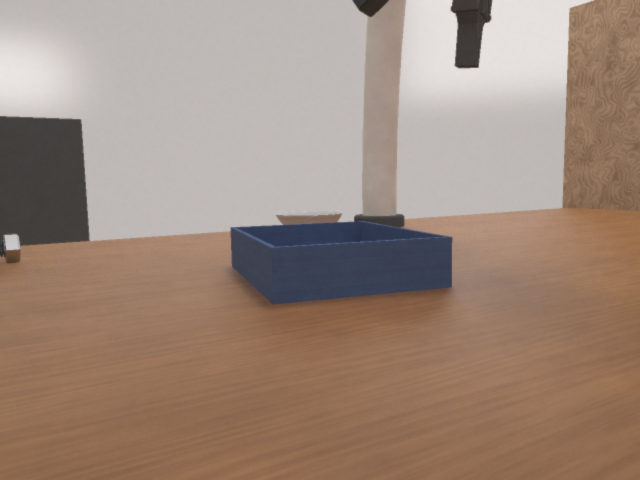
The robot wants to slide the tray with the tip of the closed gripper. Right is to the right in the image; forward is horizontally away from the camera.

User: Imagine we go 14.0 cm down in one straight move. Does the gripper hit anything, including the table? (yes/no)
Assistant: no
